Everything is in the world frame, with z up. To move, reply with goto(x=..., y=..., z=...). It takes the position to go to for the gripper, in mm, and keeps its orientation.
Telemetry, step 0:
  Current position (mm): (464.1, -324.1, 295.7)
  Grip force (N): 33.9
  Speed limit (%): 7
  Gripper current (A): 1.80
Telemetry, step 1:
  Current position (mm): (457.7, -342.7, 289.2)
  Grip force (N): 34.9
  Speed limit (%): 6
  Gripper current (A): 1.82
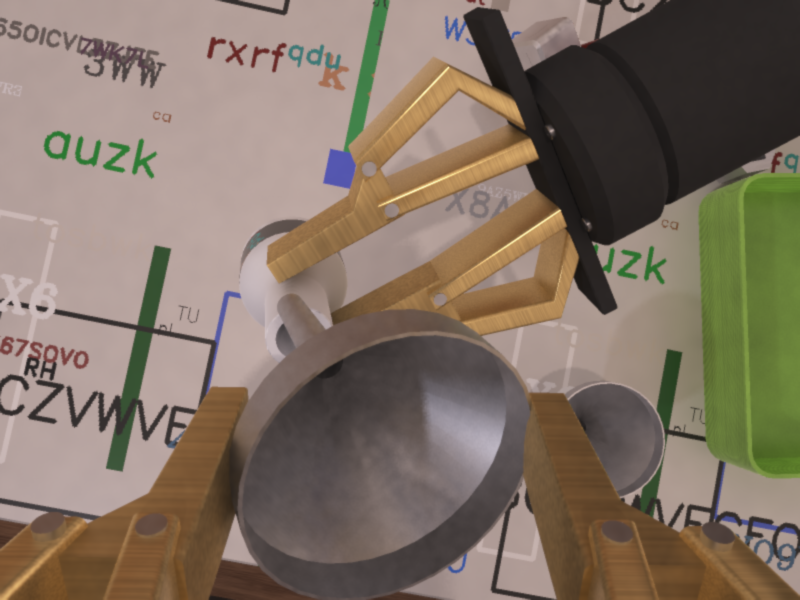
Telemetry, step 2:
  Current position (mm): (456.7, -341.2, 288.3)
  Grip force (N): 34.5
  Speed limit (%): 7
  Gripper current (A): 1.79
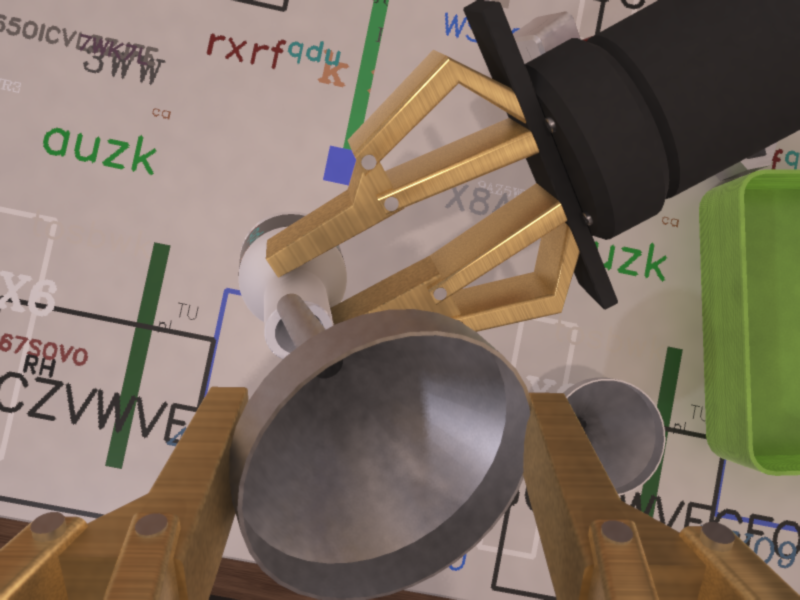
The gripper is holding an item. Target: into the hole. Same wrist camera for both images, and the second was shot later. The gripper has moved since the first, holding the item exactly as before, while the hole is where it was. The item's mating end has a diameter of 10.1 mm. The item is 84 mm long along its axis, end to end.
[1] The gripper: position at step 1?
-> (457.7, -342.7, 289.2)
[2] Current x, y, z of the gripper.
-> (456.7, -341.2, 288.3)
